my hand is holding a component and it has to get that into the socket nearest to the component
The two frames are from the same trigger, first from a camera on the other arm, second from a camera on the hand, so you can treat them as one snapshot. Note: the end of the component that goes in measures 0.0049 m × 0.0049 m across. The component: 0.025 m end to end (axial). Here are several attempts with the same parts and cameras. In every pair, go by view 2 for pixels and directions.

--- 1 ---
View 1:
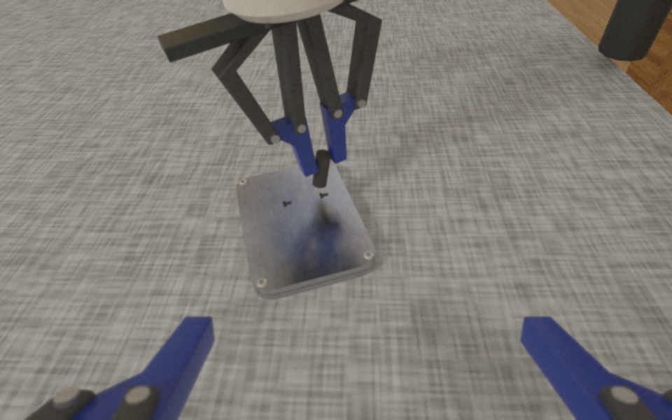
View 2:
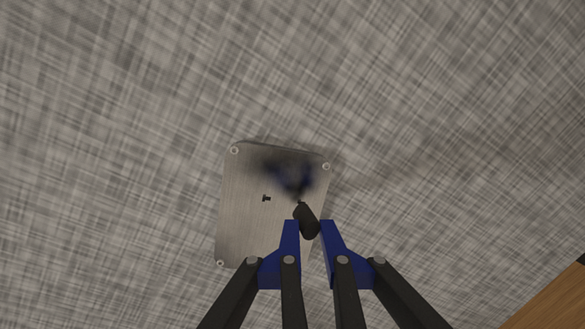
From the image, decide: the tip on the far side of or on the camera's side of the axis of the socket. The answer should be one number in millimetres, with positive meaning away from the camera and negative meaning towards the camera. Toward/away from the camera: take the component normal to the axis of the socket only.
-1.3

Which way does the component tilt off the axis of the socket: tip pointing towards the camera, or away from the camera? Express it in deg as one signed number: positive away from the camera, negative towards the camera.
-4

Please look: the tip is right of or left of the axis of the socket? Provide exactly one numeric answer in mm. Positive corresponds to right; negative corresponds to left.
-2.6

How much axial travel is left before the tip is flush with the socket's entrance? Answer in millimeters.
6.5 mm

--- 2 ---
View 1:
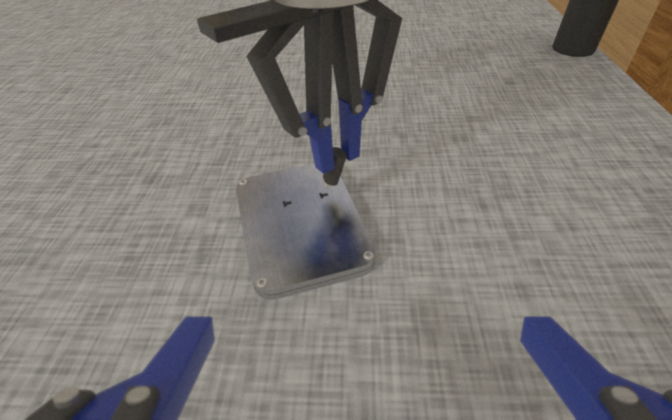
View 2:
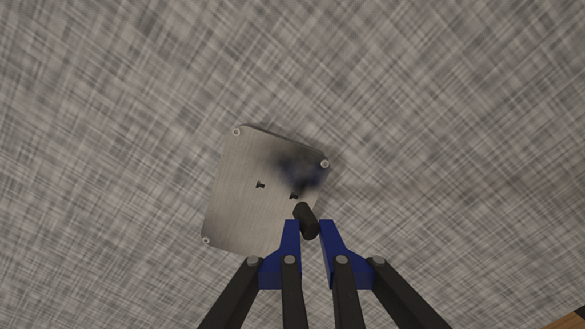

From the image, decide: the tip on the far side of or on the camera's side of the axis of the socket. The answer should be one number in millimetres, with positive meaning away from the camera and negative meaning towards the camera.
2.1

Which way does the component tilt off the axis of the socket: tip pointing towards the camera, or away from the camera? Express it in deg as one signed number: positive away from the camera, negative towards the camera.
-7

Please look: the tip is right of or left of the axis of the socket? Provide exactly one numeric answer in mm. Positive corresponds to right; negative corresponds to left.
2.6

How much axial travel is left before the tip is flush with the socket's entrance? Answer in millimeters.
7.8 mm
